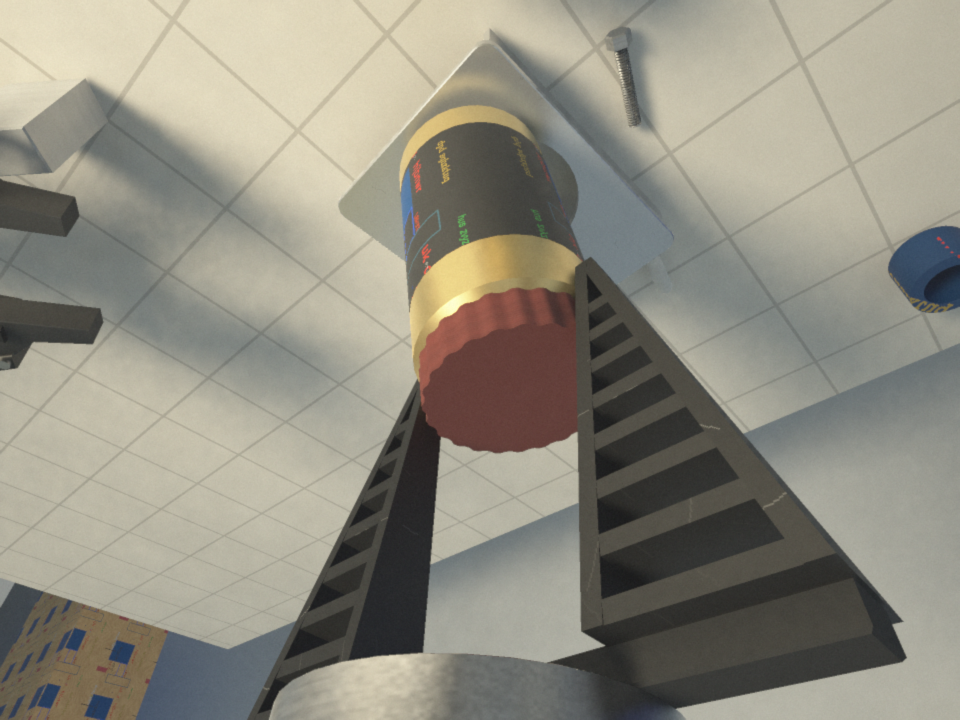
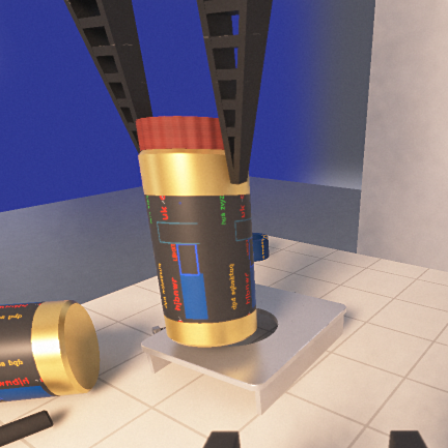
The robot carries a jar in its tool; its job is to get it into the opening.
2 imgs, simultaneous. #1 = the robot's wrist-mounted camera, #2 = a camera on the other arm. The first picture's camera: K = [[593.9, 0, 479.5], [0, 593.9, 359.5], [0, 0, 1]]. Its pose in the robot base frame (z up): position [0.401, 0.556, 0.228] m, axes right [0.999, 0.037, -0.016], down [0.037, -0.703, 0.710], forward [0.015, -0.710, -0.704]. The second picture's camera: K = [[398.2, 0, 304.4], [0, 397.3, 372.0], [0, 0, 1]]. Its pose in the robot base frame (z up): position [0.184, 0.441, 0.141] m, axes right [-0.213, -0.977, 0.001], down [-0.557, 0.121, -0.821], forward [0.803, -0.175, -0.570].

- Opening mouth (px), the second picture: (236, 324)
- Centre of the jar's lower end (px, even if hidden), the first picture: (471, 173)
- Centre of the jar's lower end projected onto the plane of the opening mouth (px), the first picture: (471, 167)
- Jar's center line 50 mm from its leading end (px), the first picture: (490, 257)
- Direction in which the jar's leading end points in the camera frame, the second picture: [0.00, 0.90, 0.44]
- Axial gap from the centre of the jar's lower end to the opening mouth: 4.9 mm
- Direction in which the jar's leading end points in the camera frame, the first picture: [-0.13, -0.73, 0.67]
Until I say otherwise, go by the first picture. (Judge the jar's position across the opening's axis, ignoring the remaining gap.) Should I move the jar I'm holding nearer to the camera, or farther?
I should move it farther.
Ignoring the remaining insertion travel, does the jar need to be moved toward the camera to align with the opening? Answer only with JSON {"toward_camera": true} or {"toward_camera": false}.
{"toward_camera": false}
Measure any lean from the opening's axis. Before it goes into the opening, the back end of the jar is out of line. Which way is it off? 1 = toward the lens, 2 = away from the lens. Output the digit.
2
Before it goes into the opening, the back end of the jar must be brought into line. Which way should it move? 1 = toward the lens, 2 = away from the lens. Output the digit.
1
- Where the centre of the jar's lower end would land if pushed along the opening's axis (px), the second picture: (214, 338)
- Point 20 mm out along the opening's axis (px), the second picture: (233, 295)
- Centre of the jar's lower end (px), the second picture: (213, 331)
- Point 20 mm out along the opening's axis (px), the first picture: (510, 231)
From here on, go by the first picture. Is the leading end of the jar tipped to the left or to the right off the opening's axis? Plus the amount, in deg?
Left, 8.3 degrees
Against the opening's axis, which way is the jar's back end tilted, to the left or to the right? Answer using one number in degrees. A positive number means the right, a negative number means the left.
+8.3
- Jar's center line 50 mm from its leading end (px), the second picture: (203, 244)
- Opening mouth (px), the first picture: (509, 202)
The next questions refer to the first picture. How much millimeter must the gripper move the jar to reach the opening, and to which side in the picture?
14.5 mm to the right
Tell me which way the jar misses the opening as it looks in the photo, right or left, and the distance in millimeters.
Left, 14.5 millimeters
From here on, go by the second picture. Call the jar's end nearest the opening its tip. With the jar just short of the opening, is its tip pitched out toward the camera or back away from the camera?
Out toward the camera
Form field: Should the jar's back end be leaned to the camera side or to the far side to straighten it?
The back end should be leaned 8.4° to the camera side.
